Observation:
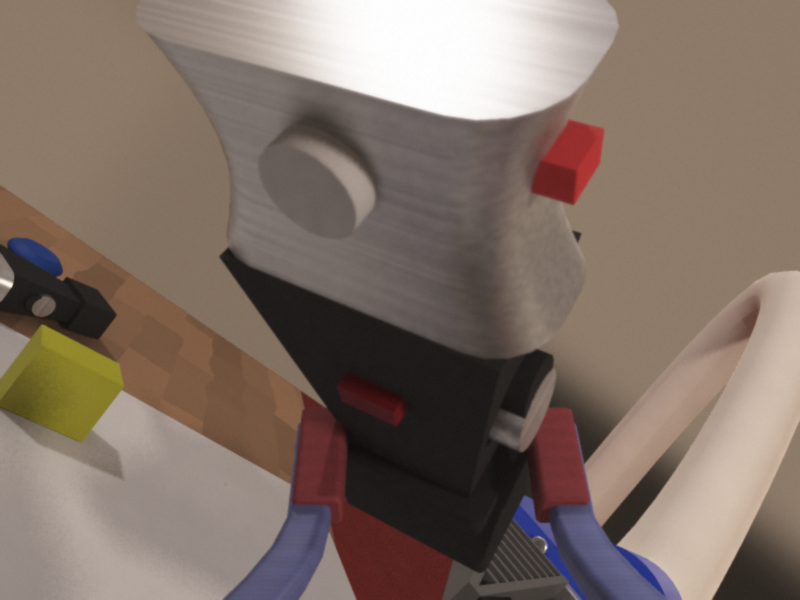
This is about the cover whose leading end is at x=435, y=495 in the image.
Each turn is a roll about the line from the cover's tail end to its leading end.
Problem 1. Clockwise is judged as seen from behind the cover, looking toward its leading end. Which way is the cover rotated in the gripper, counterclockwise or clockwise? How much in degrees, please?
clockwise, 31 deg
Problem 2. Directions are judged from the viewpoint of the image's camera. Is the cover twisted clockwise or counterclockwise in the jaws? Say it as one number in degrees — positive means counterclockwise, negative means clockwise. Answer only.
-31
